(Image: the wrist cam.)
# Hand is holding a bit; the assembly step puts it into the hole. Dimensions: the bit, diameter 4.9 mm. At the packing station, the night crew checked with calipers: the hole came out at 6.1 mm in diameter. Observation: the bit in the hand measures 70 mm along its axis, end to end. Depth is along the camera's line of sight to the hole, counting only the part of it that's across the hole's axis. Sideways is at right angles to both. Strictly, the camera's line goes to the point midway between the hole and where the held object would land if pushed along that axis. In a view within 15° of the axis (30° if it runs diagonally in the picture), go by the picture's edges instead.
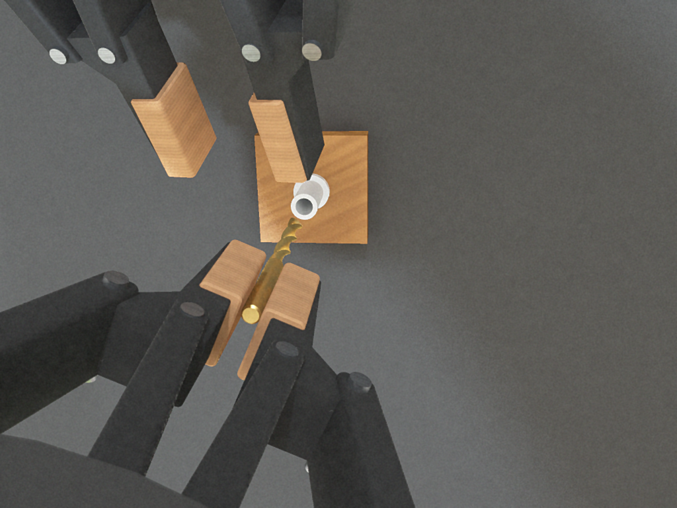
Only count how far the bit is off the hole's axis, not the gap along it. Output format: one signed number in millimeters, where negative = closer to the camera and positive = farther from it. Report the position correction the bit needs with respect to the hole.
-2.7
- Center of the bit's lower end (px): (296, 223)
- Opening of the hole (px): (304, 206)
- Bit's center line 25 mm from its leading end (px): (283, 248)
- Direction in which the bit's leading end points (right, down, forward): [0.09, -0.35, 0.93]
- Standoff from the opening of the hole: 10.9 mm
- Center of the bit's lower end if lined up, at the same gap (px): (299, 216)
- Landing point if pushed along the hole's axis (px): (300, 213)
